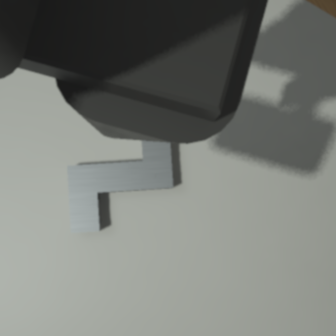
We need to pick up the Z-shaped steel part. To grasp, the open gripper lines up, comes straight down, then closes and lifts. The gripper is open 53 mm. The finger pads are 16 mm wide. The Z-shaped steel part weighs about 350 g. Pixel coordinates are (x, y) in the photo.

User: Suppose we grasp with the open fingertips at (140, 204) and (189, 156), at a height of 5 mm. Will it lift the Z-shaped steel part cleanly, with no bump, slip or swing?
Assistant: No.
